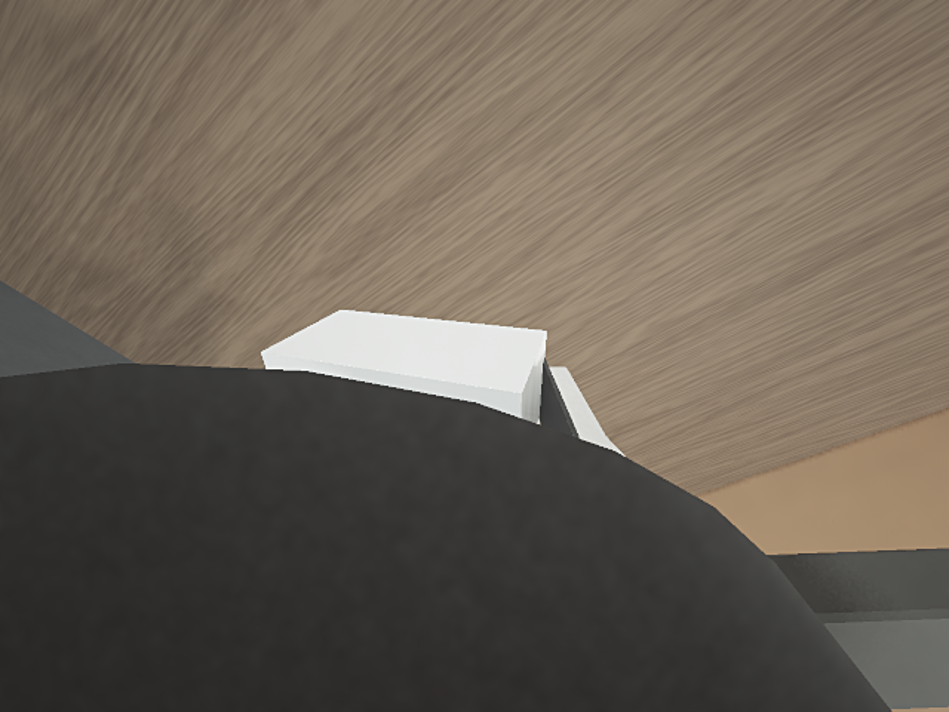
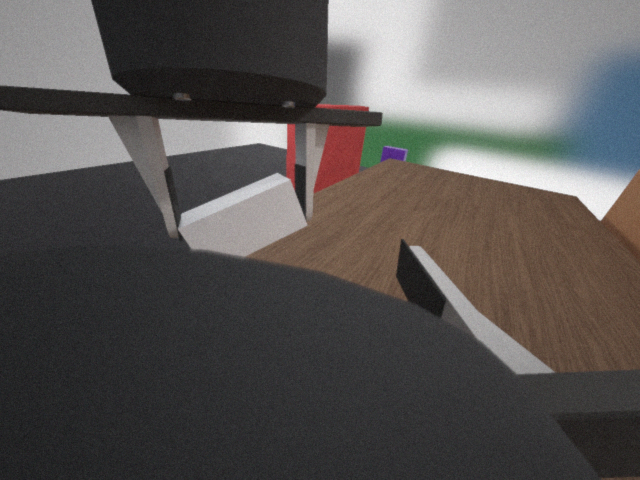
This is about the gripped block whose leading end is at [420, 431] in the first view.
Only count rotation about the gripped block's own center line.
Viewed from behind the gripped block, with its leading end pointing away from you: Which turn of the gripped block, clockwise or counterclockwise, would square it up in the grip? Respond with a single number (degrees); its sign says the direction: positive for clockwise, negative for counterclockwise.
-19.9

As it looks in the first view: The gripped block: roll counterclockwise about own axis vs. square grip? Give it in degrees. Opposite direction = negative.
-19.9

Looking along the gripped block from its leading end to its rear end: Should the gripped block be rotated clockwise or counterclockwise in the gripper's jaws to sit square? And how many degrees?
19.9 deg clockwise
